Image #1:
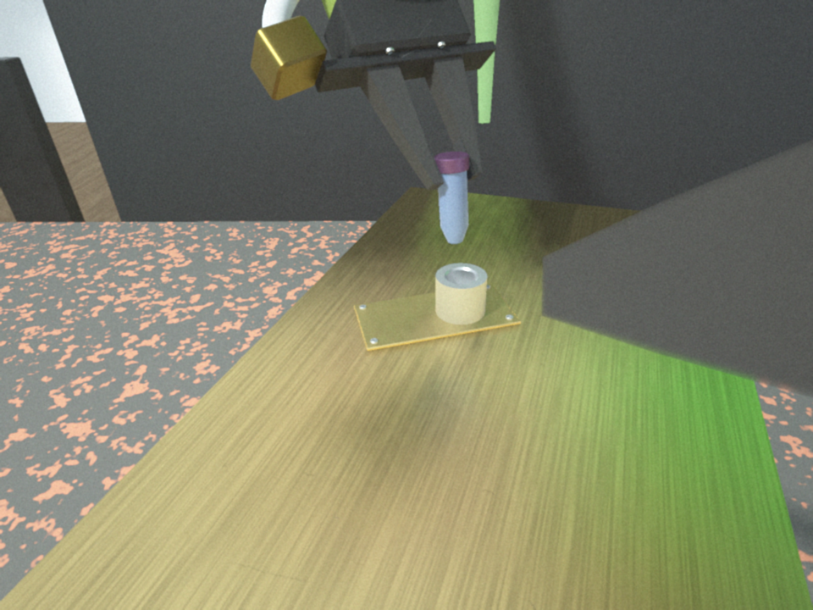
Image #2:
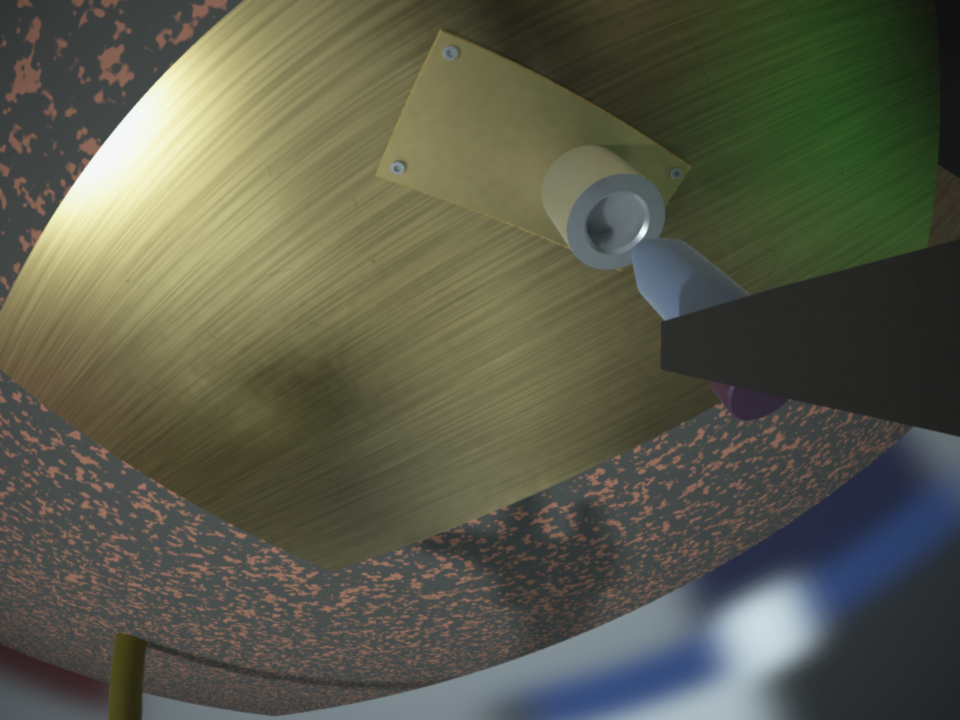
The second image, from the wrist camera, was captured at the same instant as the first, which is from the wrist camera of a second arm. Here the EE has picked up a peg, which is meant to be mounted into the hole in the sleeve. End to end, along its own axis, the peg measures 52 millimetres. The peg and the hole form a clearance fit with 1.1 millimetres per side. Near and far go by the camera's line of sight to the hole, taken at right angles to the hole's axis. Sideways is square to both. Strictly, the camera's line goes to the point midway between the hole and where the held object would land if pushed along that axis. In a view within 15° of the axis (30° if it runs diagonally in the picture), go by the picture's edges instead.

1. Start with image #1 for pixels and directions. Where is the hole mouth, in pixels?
x=461, y=275
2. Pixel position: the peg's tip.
x=455, y=240
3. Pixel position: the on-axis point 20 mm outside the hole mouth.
x=462, y=247
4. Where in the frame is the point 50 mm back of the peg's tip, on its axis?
x=451, y=158
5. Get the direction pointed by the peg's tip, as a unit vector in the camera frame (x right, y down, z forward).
[0.09, 0.88, 0.47]
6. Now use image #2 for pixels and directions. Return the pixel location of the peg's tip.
x=647, y=254
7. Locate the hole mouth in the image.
x=617, y=223
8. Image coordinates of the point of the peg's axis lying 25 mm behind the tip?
x=699, y=302
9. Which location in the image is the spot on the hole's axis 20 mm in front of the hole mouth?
x=646, y=257
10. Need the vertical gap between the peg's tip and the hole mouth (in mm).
24.1 mm
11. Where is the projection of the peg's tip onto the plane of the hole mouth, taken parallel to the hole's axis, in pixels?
x=611, y=213
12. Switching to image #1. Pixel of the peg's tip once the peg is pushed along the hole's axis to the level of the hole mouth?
x=454, y=274
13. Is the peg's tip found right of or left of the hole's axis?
Left
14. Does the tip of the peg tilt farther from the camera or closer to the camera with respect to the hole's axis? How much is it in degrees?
Closer, 4.7°
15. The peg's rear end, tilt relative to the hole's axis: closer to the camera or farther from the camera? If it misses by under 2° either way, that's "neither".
Farther
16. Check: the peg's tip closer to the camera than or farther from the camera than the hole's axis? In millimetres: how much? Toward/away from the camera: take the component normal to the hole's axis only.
Farther, 0.7 mm
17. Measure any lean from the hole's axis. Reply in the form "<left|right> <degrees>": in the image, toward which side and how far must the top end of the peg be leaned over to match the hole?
right 3.9
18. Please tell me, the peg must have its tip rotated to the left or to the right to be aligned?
To the left.
